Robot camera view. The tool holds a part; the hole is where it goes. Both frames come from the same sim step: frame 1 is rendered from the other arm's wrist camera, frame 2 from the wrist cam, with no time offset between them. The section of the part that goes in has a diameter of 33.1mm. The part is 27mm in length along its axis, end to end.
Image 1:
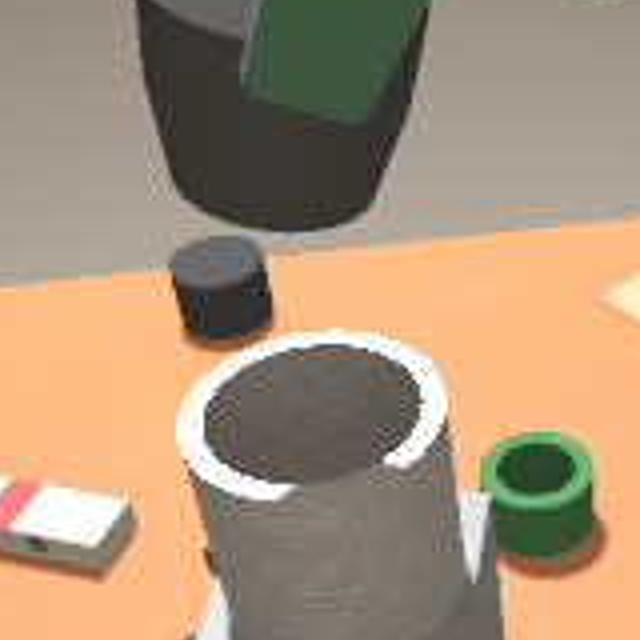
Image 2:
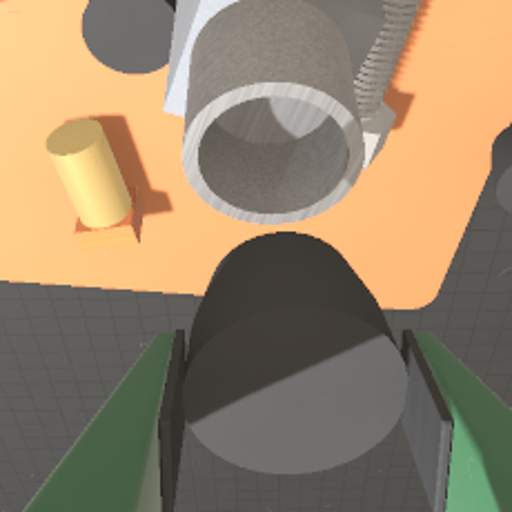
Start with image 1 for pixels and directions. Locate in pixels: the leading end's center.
(274, 177)
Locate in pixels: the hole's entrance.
(312, 410)
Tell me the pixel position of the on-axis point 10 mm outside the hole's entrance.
(302, 358)
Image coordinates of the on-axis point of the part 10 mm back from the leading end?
(278, 108)
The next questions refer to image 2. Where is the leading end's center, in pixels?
(281, 292)
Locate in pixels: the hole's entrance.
(273, 159)
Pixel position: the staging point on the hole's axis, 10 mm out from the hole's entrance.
(274, 189)
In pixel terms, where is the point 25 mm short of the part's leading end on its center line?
(294, 388)
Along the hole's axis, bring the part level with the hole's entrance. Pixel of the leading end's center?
(275, 154)
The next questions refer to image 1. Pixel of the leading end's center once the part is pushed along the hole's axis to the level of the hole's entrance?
(321, 410)
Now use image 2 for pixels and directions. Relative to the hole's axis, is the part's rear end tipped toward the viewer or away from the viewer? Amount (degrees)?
toward, 12 deg
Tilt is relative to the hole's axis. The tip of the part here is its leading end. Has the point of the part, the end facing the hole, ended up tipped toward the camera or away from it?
Away from it
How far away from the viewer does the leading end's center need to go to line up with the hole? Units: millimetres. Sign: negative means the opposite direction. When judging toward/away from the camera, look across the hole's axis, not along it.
1.2
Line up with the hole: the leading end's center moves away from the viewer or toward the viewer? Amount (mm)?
away, 1.2 mm
